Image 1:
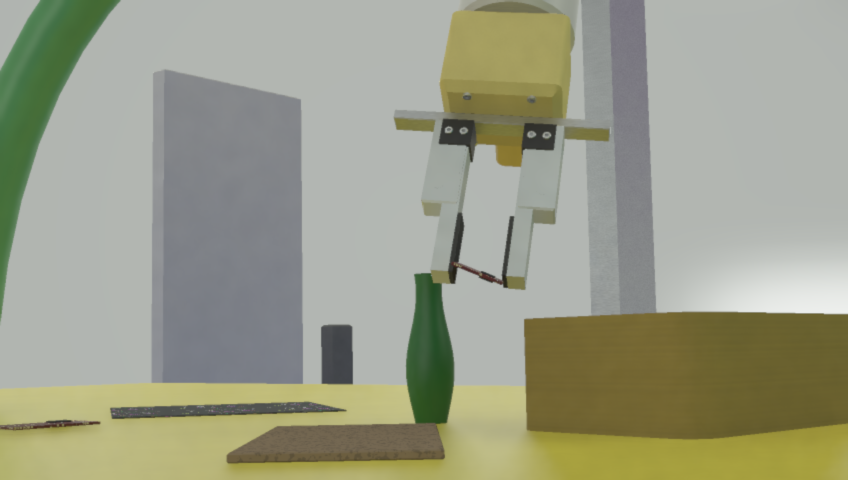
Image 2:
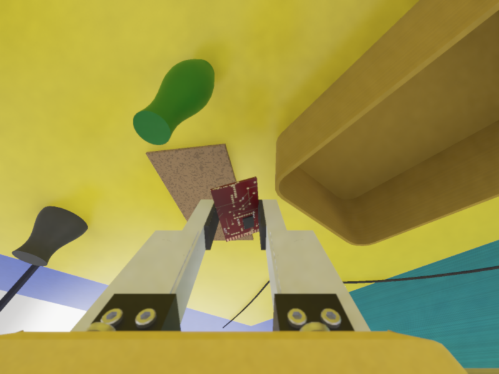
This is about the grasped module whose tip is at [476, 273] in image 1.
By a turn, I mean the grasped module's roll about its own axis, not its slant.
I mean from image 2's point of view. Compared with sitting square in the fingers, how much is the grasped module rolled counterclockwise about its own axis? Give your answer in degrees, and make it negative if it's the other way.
+18
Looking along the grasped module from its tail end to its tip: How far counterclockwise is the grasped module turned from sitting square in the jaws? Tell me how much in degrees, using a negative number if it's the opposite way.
+18
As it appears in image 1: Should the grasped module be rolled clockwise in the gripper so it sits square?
no
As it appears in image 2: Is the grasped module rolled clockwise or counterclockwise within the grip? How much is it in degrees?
counterclockwise, 18°
